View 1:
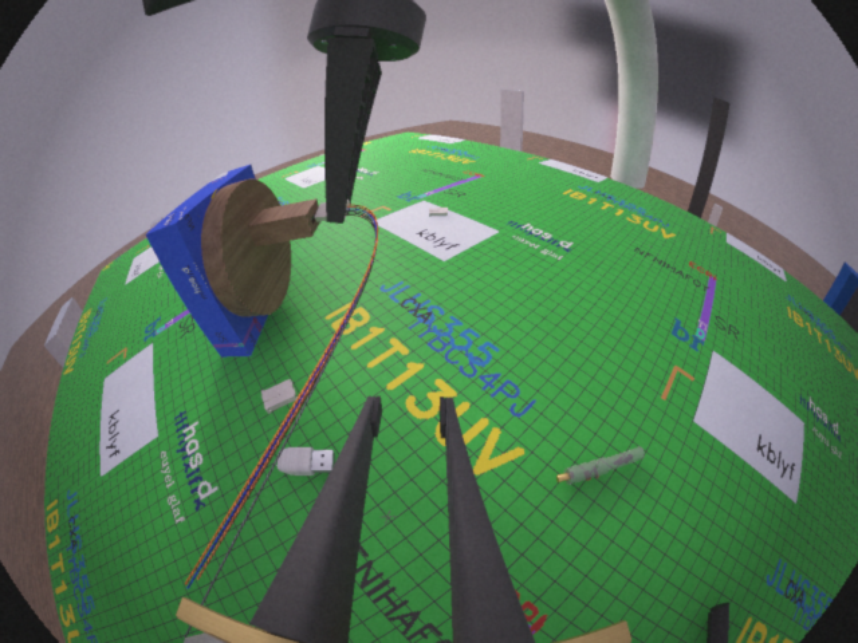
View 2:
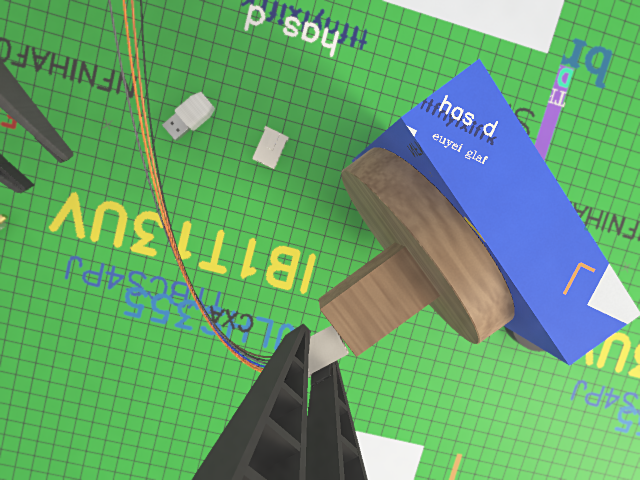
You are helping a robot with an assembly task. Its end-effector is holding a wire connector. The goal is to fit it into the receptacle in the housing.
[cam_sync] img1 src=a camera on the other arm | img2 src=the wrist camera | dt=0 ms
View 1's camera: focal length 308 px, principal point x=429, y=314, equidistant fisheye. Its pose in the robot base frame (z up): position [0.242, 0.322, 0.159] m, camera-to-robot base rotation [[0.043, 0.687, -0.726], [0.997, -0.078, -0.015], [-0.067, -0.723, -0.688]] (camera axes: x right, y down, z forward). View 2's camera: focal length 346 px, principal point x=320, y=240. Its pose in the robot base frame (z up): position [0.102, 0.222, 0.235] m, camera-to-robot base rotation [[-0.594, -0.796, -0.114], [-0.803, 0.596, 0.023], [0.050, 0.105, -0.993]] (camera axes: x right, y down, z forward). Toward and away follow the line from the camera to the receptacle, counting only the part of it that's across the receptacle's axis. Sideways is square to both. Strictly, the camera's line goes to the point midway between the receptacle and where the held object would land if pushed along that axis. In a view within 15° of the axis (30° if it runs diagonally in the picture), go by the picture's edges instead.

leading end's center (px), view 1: x=318, y=212
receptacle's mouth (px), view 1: x=314, y=217
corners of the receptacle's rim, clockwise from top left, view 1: x=316, y=209, x=318, y=215, x=312, y=225, x=311, y=218
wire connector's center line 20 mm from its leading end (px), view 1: x=343, y=210
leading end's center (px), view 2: x=341, y=338
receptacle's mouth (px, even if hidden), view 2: x=336, y=326
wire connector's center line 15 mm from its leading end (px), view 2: x=313, y=353
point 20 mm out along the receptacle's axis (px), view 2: x=302, y=351
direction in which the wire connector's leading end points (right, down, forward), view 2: [0.88, -0.48, -0.03]
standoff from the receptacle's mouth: 1.2 mm
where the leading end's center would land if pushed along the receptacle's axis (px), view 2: x=343, y=336
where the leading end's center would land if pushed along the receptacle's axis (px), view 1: x=316, y=212
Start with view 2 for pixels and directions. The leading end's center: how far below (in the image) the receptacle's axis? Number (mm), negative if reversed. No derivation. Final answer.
5.7
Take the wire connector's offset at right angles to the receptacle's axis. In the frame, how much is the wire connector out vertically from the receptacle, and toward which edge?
5.7 mm, toward the bottom edge
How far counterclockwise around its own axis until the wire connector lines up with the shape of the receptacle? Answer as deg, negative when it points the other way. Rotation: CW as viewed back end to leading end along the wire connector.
-20
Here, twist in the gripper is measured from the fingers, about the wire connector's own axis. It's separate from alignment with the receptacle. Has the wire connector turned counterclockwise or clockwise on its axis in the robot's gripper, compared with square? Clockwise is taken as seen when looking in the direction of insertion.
counterclockwise
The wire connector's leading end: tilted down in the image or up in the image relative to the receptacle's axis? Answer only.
down
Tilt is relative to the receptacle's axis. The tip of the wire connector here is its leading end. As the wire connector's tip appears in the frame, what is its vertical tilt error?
Tip tilted down
